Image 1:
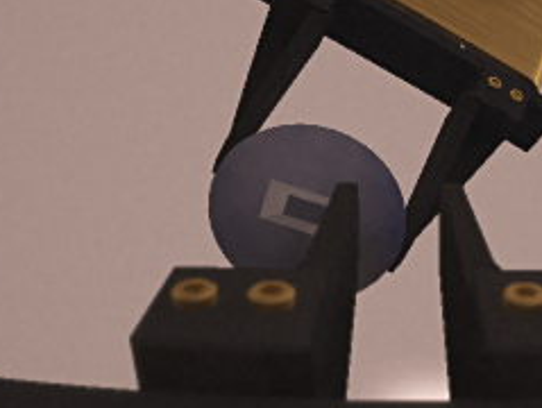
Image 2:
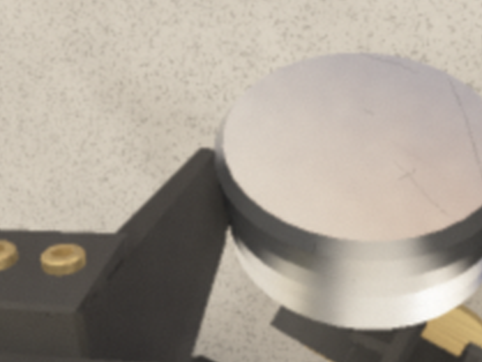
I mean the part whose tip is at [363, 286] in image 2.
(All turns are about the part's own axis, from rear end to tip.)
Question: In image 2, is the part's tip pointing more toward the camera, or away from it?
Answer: away
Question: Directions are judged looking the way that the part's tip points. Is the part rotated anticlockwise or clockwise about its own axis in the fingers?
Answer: clockwise
